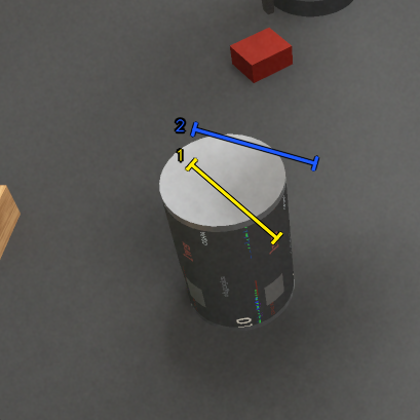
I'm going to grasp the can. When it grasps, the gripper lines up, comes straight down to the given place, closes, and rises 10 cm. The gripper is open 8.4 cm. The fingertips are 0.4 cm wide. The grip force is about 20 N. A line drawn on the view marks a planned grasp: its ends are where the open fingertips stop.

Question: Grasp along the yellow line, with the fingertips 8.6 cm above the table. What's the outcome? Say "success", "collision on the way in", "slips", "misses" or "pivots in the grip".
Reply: success
